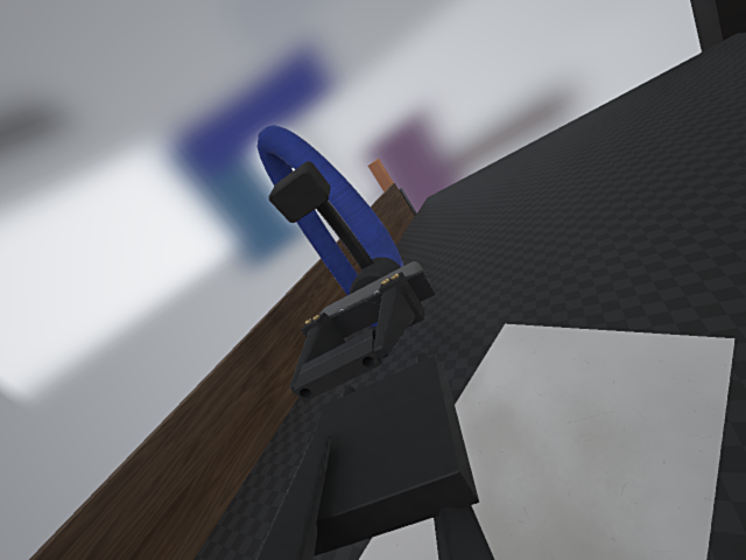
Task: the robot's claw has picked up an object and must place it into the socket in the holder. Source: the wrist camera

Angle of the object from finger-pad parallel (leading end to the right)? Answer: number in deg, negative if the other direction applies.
2.8

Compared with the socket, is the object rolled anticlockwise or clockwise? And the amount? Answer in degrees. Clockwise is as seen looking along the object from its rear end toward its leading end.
1.4° clockwise

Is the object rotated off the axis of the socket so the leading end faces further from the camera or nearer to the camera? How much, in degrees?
3.9° further

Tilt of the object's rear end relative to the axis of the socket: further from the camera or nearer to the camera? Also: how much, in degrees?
3.9° nearer

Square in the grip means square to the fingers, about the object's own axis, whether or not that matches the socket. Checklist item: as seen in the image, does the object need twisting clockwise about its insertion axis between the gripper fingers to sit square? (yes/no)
Yes

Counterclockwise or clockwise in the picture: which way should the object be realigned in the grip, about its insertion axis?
clockwise

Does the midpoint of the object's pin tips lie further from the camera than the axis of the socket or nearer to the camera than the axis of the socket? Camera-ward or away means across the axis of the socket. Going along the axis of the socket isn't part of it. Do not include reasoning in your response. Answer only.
Nearer

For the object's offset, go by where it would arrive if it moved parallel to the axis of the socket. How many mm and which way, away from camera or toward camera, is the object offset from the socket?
15 mm toward the camera.
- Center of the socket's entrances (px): (336, 377)
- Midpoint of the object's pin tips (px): (384, 374)
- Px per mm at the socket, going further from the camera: 1.4
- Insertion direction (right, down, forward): [0.02, -0.38, 0.92]
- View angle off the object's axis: 35.1°
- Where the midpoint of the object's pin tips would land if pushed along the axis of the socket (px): (384, 360)
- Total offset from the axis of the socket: 30 mm
